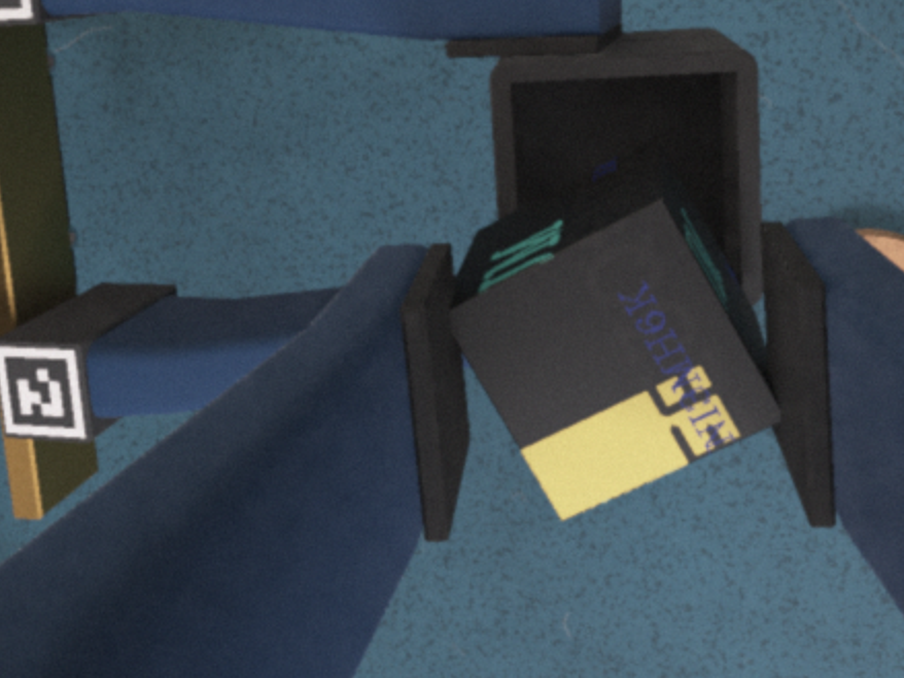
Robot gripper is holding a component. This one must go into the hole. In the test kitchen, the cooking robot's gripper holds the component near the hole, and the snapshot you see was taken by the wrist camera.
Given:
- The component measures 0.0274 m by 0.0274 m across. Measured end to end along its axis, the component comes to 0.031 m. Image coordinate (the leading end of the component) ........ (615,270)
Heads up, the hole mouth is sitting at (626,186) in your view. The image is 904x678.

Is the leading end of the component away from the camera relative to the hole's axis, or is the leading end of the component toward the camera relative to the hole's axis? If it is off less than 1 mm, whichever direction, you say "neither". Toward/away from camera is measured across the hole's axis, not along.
away
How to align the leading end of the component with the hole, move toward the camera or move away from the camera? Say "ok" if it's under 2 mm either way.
toward
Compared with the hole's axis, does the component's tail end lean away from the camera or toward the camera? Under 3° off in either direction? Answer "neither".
neither
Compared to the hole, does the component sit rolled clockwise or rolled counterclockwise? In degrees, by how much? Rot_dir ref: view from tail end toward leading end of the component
26° counterclockwise
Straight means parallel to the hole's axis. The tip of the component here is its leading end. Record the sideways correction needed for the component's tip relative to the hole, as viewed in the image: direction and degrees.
Left, 3°
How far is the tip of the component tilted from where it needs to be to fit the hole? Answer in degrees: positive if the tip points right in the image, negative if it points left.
+3°
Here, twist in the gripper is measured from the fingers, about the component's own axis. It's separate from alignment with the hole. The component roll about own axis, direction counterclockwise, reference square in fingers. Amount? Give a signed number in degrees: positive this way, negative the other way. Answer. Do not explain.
25
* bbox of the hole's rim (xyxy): [510, 71, 742, 296]
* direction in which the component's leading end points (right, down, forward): [0.14, -0.19, 0.97]
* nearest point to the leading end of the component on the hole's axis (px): (627,192)
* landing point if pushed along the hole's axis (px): (614,263)
